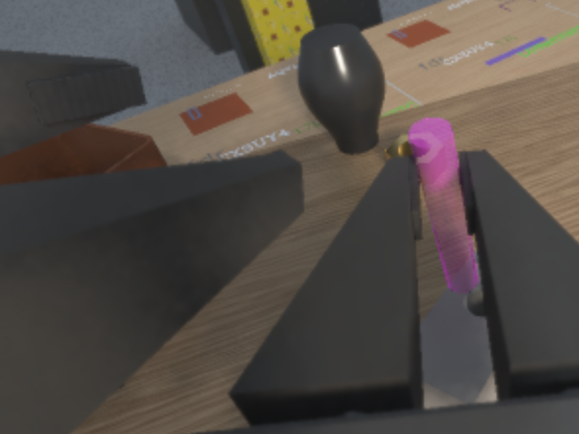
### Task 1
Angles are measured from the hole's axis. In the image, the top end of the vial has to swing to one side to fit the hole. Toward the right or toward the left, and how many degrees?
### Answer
Toward the right, 2°
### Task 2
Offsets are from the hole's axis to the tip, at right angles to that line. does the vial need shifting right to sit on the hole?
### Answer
yes
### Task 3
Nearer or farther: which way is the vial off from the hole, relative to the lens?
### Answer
Farther
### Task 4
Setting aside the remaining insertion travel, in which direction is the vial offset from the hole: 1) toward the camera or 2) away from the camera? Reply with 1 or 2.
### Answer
2
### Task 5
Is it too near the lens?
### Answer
No
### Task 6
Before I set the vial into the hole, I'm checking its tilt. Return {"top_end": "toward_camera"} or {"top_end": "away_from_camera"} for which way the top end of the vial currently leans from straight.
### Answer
{"top_end": "toward_camera"}
